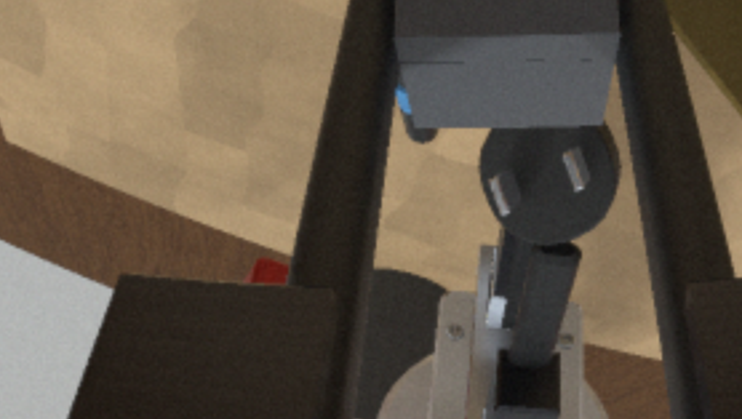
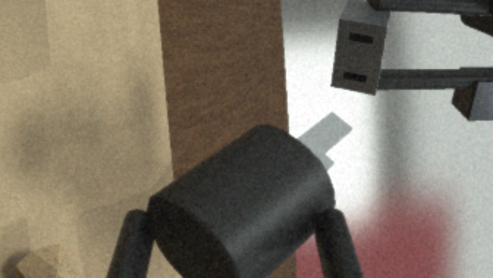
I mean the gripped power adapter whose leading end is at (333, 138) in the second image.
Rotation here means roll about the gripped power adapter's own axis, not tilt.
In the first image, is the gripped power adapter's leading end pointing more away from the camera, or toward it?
Toward
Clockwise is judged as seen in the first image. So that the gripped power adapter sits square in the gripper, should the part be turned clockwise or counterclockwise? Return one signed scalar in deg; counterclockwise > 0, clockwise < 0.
-15
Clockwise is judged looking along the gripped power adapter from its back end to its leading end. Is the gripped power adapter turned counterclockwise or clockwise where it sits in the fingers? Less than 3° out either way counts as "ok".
Clockwise
